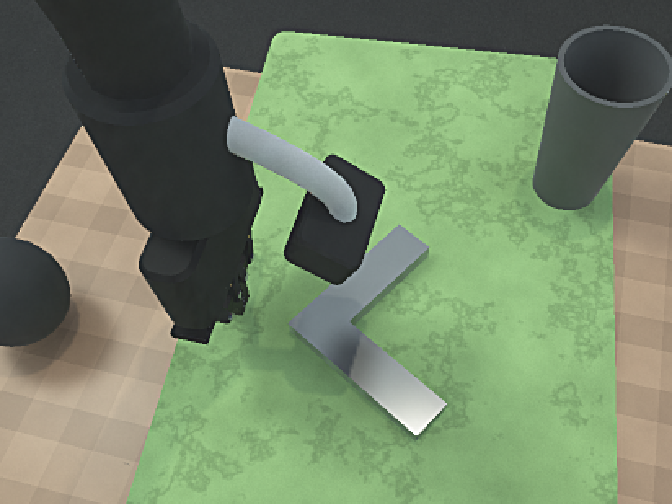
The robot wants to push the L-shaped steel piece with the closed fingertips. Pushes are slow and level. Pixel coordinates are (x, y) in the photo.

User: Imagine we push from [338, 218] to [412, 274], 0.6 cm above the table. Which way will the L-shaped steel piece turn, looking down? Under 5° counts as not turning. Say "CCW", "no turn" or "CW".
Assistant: CW
